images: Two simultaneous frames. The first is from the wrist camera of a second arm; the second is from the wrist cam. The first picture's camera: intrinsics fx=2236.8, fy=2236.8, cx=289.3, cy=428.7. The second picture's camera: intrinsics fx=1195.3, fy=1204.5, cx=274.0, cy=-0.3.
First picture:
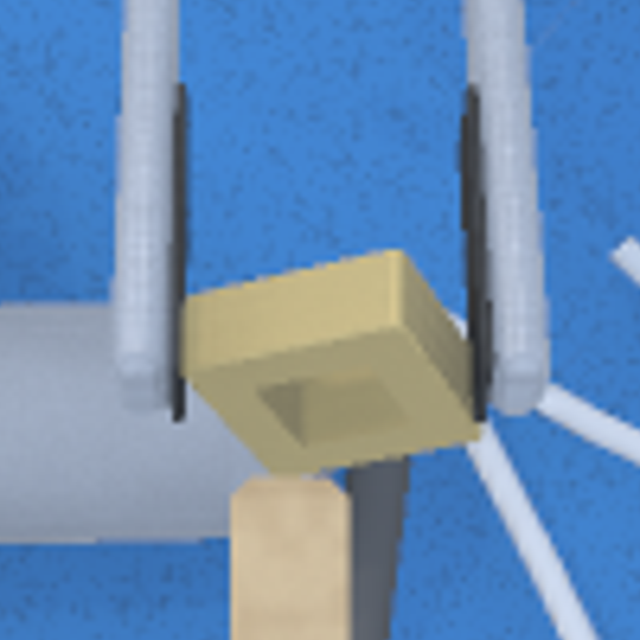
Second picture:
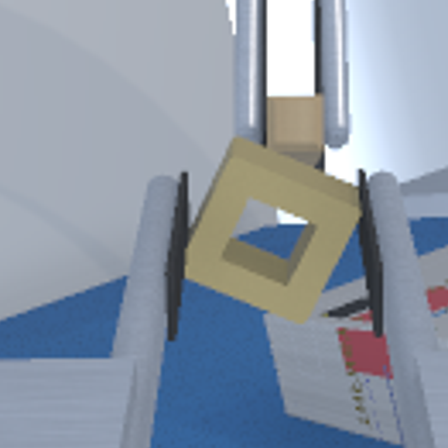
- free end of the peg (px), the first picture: (289, 479)
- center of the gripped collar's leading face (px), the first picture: (334, 407)
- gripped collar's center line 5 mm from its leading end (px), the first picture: (335, 358)
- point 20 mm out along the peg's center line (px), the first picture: (289, 225)
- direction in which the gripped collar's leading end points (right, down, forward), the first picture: [-0.03, 0.86, -0.50]
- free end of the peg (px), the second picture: (294, 122)
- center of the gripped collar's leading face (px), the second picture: (270, 217)
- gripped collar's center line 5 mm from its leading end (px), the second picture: (269, 234)
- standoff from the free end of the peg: 6.3 mm
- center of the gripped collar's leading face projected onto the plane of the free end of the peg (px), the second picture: (270, 218)
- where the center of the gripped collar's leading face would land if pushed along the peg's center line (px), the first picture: (334, 482)

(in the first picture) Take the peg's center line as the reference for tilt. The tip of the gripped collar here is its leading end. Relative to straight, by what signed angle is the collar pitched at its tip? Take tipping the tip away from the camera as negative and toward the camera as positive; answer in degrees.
+28°

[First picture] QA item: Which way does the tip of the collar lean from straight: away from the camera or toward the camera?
The tip leans 28° toward the camera.

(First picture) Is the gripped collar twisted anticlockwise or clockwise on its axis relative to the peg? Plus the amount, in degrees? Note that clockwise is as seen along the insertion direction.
clockwise, 24 degrees

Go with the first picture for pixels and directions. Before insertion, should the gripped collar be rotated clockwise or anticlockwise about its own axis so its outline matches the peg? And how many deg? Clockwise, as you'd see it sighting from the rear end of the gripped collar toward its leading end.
anticlockwise, 24 degrees

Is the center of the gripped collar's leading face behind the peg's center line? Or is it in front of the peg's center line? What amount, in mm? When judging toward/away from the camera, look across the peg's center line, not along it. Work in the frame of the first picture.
behind, 14.7 mm

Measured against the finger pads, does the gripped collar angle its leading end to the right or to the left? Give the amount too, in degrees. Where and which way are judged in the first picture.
left, 2 degrees

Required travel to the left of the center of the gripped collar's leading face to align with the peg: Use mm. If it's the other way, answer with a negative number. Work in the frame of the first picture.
3.7

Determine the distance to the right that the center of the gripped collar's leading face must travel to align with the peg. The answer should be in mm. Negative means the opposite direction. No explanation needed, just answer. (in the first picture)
-3.7

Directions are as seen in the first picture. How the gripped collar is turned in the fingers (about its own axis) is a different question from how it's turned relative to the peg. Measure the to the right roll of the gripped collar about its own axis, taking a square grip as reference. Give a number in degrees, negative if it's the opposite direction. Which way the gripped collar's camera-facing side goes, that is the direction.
-25

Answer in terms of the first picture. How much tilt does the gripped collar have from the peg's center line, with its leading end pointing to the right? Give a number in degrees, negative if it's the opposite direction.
-1
